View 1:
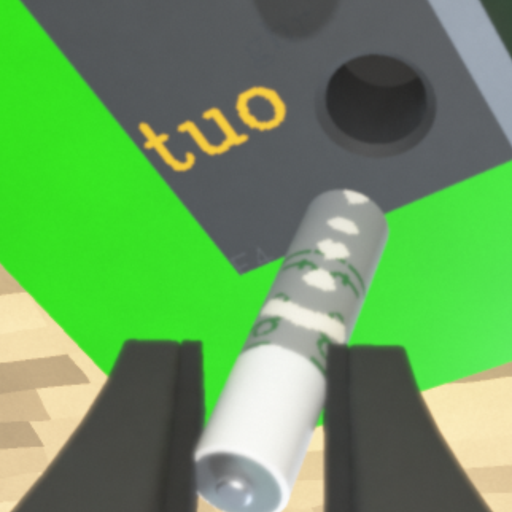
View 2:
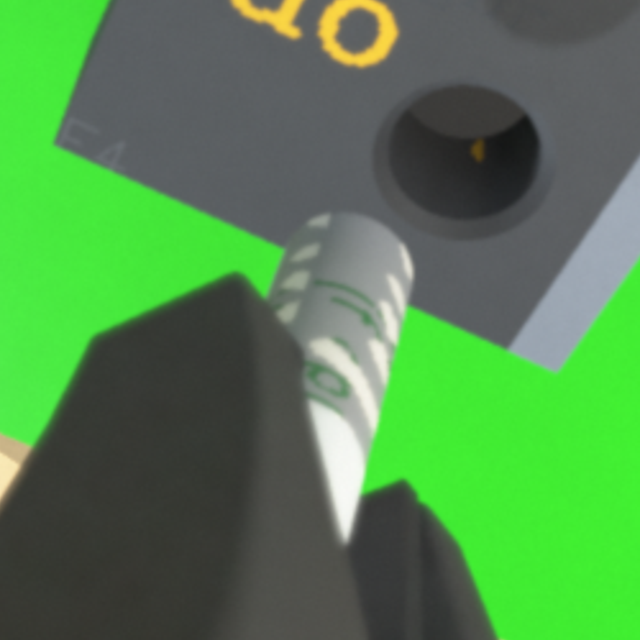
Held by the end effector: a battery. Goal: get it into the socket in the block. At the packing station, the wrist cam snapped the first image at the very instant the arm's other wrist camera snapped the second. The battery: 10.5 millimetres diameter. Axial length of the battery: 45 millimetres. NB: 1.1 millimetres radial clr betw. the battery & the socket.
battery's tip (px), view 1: (347, 224)
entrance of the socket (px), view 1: (375, 105)
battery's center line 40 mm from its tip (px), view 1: (248, 457)
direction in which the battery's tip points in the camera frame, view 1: [0.28, -0.69, 0.66]
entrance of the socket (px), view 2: (464, 161)
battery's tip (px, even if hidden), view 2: (346, 272)
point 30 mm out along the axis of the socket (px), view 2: (453, 377)
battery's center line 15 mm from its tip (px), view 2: (317, 362)
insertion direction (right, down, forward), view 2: [0.08, -0.64, 0.76]
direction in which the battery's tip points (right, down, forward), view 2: [0.15, -0.54, 0.83]
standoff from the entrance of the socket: 12.1 mm
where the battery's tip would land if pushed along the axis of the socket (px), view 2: (357, 192)
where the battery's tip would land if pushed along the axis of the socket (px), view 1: (357, 167)

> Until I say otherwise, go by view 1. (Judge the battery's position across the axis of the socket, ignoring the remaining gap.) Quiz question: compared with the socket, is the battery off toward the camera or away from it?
Away from it

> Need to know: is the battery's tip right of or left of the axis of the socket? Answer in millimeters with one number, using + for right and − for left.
-0.8

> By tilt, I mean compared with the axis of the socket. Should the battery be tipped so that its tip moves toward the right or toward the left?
Its tip should move toward the left.

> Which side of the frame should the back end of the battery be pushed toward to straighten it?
Right

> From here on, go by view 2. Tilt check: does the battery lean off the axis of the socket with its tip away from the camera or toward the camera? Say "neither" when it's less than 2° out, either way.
away

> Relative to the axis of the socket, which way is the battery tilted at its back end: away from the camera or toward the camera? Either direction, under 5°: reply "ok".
toward
